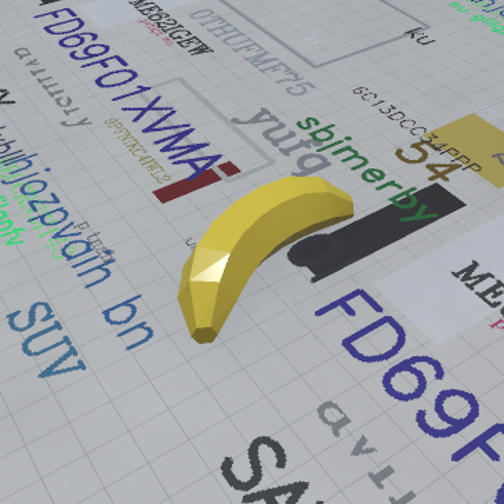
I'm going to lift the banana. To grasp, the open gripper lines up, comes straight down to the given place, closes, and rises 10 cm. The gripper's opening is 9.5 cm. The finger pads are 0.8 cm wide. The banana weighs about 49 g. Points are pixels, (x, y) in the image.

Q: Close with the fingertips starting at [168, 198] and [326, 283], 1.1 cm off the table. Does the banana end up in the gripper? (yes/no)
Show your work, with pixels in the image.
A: Way in: clear.
The fingers overlap it by 1.6 cm from their tips.
Width at the pads: 3.1 cm
Once gripped, the pads press on it head-on.
Weight: about 49 g
Center of mass: [257, 237], 0.5 cm horizontally from the middle of where it's gripped
The pads can hold that.
Answer: yes
